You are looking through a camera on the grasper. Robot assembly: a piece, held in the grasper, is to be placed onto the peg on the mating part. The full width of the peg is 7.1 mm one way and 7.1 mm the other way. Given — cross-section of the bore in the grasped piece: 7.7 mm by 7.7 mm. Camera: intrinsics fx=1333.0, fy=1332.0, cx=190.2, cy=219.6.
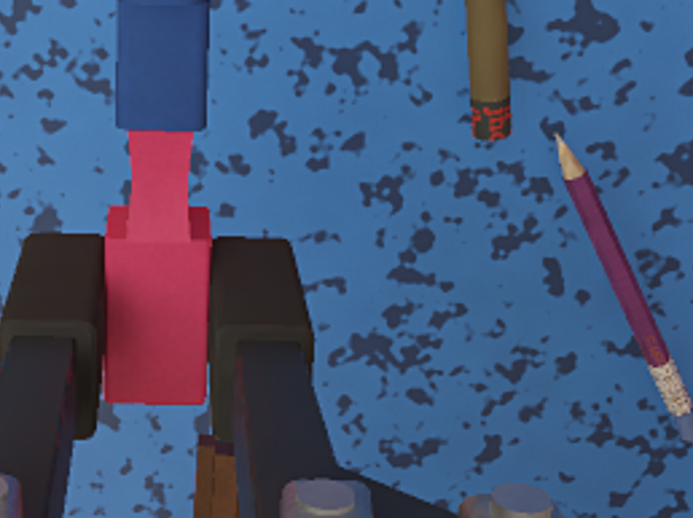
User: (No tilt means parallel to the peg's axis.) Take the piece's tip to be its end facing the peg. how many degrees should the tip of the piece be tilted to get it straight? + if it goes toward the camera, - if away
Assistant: -2°
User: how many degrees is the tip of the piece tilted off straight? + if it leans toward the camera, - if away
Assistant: +2°
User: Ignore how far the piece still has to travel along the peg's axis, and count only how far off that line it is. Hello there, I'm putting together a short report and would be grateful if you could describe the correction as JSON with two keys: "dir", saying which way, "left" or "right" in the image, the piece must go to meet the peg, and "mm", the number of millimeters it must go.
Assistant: {"dir": "right", "mm": 9.1}
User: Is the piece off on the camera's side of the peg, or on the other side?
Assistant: the camera's side
